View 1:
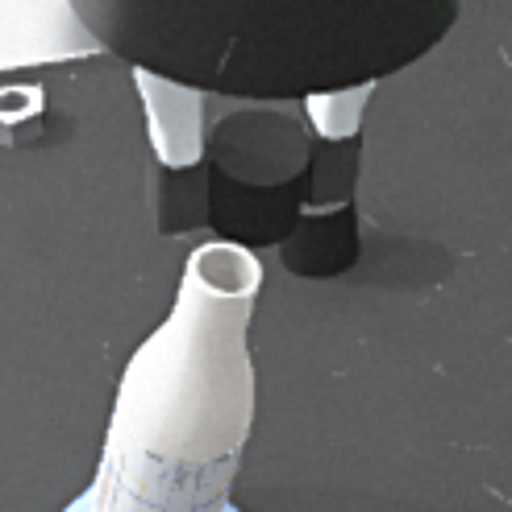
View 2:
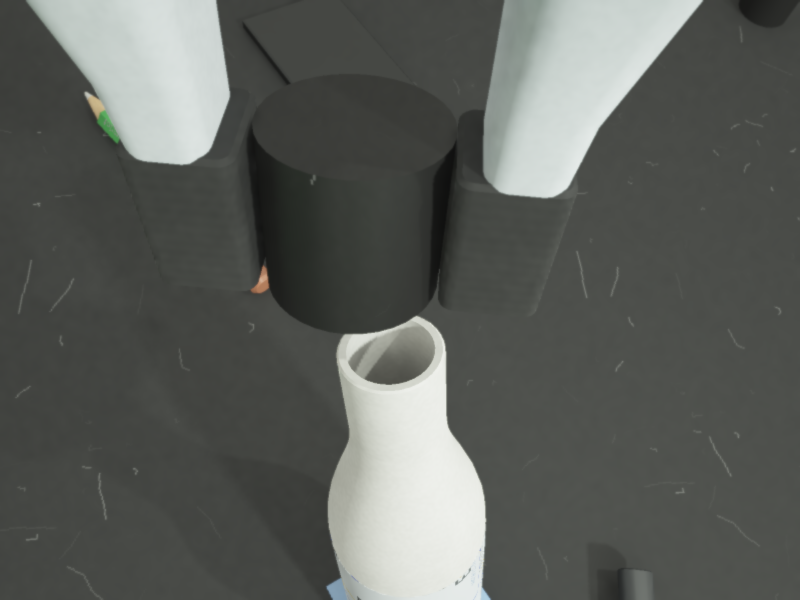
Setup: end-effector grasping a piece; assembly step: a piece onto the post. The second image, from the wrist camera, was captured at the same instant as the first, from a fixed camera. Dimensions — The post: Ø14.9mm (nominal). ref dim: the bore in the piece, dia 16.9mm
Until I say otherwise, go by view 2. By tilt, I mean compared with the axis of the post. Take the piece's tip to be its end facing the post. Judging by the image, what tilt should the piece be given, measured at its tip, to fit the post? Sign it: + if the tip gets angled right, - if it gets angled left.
6.7°

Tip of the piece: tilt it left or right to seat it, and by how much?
Right by 6.7°

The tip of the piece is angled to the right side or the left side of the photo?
It is angled to the left side.

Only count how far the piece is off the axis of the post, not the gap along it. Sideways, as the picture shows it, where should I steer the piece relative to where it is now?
Further right

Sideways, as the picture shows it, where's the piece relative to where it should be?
Too far left

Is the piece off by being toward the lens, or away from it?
Toward the lens, 1.5 mm.

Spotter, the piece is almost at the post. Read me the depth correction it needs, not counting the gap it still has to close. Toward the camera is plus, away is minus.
-1.5 mm

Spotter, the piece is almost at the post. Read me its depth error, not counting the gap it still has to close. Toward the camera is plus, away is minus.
+1.5 mm
